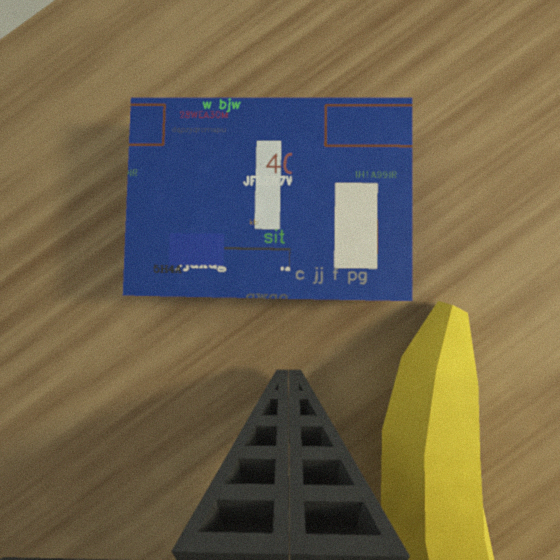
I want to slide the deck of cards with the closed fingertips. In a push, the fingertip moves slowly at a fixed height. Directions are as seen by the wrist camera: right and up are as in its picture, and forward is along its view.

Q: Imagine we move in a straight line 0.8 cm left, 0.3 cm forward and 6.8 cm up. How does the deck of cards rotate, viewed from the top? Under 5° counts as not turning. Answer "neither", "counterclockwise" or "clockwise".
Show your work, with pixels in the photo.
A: The push goes from (288, 381) to (266, 200).
In the photo, it goes mostly up.
The center of mass is at (269, 204).
The push's line passes through the center of mass.
Pushing up, through the center of mass, slides it with almost no turn.
Answer: neither

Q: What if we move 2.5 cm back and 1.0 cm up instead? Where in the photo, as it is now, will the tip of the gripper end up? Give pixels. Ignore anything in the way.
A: (291, 375)
